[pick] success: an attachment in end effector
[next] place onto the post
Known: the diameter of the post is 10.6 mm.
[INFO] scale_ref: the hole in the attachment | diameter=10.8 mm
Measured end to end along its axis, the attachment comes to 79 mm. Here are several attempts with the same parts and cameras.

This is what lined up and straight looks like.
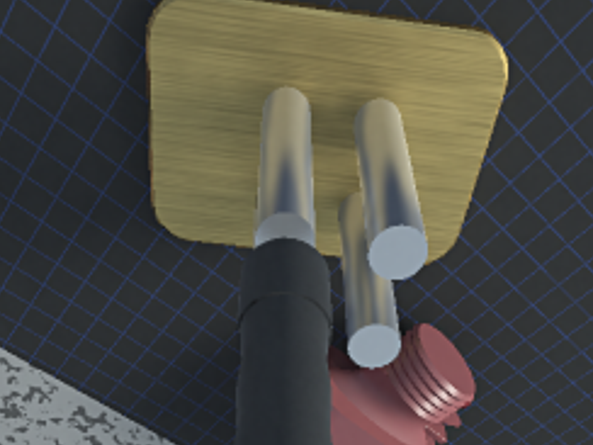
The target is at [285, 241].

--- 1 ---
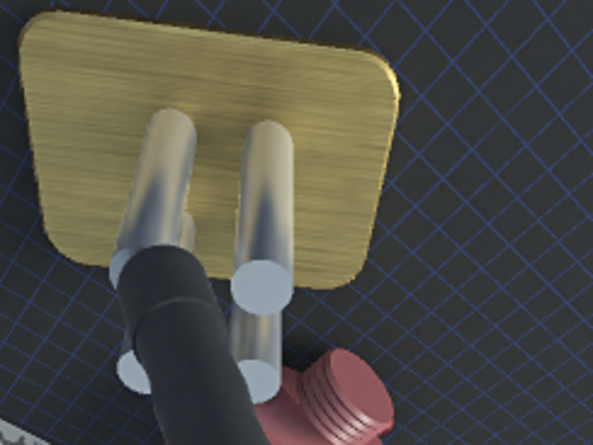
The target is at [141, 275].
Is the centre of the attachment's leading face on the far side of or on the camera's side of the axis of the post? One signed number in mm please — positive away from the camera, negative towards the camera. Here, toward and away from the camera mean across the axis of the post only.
-1
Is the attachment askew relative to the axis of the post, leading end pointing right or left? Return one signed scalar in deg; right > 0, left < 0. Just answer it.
-16

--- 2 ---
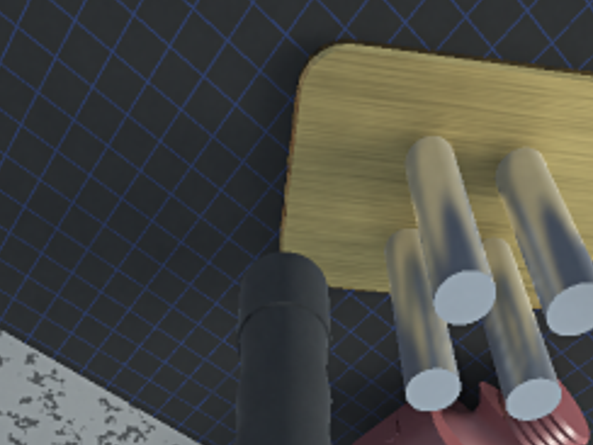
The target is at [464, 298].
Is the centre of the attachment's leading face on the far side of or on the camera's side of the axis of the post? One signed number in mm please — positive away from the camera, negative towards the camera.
-9
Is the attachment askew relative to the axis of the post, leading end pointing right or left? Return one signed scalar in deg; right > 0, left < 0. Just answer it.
0

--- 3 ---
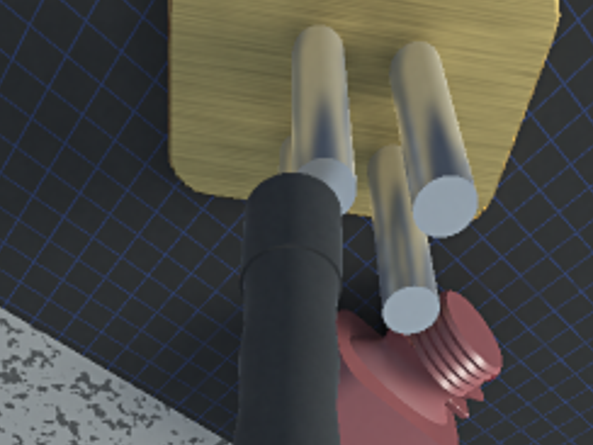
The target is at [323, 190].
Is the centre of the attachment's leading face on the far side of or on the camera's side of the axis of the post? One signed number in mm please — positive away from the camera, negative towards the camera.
-1
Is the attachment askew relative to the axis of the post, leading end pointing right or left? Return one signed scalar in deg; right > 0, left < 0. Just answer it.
1

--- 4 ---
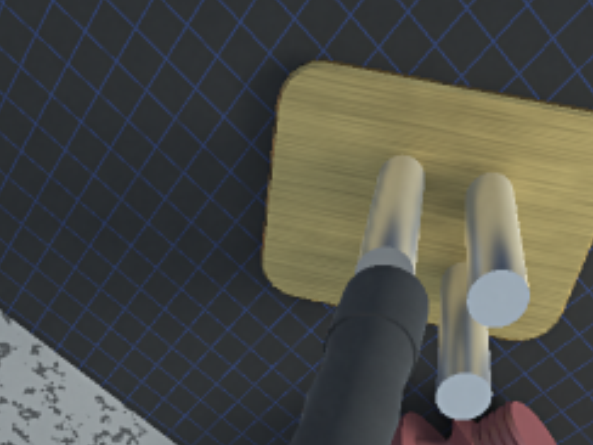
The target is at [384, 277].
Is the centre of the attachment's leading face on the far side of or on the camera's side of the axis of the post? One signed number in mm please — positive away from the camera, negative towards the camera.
1
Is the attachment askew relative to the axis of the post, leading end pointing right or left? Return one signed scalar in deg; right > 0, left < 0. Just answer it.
5

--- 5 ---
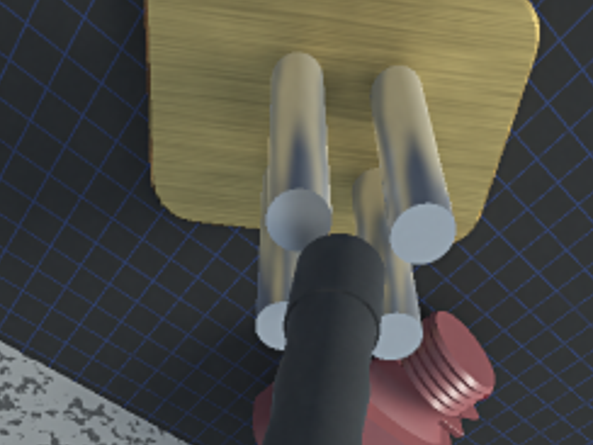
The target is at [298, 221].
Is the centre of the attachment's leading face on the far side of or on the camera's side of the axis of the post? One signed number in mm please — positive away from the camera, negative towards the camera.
8
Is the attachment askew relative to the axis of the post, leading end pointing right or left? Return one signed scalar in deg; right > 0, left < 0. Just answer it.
7
